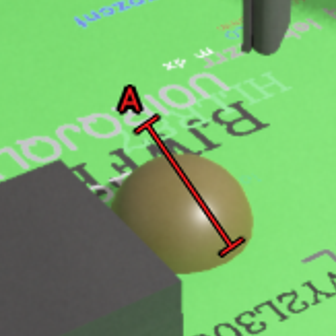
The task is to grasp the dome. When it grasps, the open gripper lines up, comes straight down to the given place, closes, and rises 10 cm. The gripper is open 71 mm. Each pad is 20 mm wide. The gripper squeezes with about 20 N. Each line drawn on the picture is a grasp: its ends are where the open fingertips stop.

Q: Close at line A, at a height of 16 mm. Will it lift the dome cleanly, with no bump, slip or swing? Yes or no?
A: No
